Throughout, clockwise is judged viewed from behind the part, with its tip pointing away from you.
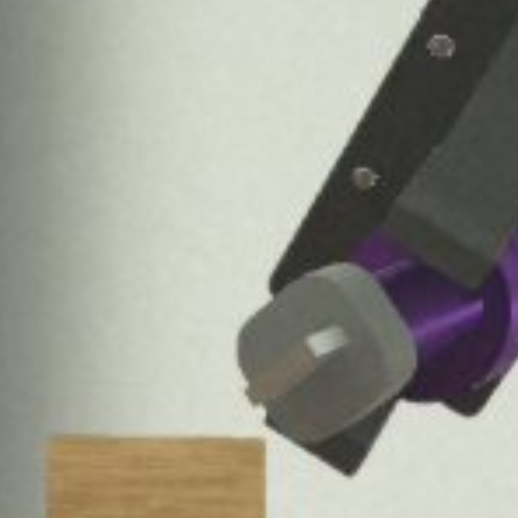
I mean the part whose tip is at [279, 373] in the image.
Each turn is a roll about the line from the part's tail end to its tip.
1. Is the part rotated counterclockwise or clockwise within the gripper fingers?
counterclockwise
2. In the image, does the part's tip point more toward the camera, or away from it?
toward
